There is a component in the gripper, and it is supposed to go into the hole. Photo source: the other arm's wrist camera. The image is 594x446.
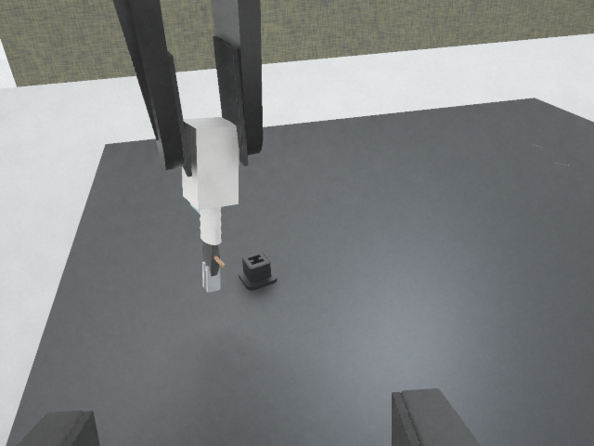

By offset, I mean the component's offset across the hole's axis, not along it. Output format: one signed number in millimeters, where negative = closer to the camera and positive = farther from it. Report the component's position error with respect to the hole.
-18.6
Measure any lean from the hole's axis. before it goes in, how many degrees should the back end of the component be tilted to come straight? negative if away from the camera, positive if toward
+6°
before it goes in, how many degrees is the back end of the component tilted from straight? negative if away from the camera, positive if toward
-6°
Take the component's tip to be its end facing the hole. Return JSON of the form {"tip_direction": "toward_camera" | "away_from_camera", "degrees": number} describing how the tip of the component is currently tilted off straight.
{"tip_direction": "toward_camera", "degrees": 6}
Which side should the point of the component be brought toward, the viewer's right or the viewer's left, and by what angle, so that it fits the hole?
The viewer's right, 7°
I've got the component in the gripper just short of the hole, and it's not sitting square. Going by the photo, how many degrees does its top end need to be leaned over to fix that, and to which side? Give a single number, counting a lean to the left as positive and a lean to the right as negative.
7°
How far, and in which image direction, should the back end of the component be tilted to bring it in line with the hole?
7° to the left
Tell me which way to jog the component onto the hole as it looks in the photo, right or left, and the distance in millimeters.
Right, 15.7 millimeters
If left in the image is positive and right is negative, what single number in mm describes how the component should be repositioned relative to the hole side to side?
-15.7 mm
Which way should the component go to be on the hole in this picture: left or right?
right
